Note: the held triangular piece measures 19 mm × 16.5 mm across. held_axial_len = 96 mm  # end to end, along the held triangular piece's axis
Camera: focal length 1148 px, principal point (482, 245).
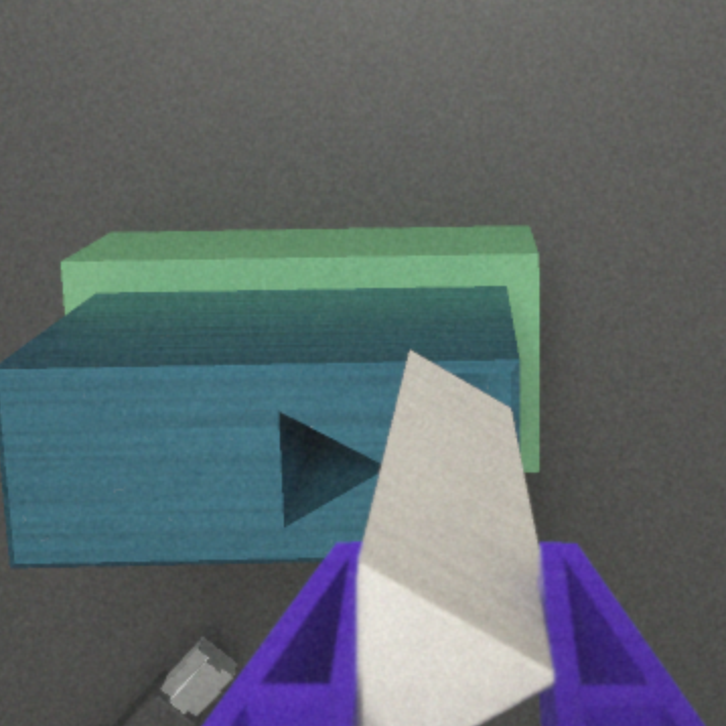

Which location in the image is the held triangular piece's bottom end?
(443, 407)
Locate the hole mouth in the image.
(317, 469)
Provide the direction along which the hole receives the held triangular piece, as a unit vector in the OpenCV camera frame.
[-0.02, -0.19, 0.98]
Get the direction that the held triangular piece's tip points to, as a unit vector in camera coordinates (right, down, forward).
[-0.02, -0.08, 1.00]
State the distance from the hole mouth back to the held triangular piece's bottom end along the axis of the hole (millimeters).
5 mm
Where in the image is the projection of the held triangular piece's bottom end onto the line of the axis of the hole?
(313, 481)
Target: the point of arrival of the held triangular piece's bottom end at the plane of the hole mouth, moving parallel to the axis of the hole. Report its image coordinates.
(443, 396)
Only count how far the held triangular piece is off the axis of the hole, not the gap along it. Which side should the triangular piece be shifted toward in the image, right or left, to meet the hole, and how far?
Left, 19 mm
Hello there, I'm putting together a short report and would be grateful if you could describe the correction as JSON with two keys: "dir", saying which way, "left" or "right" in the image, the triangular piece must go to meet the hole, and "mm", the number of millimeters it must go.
{"dir": "left", "mm": 19}
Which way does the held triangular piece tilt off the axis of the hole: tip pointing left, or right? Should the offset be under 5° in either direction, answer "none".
none
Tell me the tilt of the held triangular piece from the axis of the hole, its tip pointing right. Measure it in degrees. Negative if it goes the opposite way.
1
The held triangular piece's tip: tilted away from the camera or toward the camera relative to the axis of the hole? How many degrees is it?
Away, 6°
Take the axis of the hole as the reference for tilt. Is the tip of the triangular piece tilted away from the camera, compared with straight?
Yes
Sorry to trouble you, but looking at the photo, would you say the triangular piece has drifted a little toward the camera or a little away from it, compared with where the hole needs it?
toward
